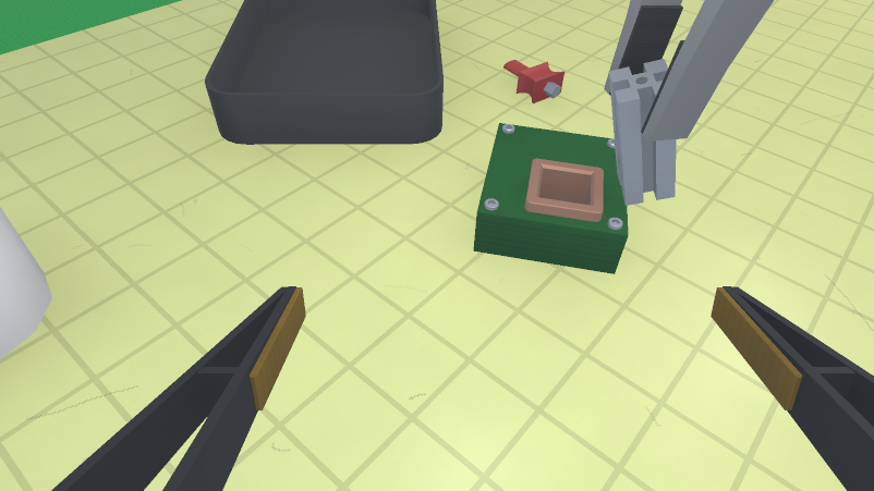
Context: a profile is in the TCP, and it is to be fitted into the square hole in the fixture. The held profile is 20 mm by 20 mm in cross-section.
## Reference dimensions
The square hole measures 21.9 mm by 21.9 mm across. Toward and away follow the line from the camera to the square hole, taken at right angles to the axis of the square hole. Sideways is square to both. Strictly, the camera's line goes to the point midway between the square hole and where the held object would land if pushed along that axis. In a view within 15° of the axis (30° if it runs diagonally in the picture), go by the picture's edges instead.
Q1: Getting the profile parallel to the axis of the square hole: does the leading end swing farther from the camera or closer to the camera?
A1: closer
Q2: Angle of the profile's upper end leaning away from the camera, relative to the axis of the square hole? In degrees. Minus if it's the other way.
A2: -11
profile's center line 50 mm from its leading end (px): (642, 88)
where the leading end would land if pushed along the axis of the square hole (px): (641, 194)
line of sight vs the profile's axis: 44 degrees
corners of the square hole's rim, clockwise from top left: (543, 165), (591, 172), (590, 203), (539, 195)
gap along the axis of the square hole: 5.2 mm
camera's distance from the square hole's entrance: 25.6 cm
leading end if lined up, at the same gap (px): (568, 174)
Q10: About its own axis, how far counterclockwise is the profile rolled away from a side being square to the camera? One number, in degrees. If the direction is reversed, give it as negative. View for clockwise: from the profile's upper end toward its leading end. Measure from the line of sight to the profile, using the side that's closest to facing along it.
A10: +10
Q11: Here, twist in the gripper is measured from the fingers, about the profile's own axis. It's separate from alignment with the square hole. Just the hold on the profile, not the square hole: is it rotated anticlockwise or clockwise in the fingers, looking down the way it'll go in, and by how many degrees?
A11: Clockwise, 17°
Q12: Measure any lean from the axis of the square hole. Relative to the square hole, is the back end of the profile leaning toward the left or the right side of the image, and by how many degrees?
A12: Toward the left side, 15 degrees
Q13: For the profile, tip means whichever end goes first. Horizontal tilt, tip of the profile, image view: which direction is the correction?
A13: Left
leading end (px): (645, 184)
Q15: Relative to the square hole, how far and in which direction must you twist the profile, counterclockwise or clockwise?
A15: Twist it 10° clockwise.
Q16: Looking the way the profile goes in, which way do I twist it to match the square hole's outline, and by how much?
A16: Clockwise, 10°
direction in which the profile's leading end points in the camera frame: [0.27, 0.62, 0.74]
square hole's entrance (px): (566, 184)
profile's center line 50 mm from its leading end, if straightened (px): (682, 78)
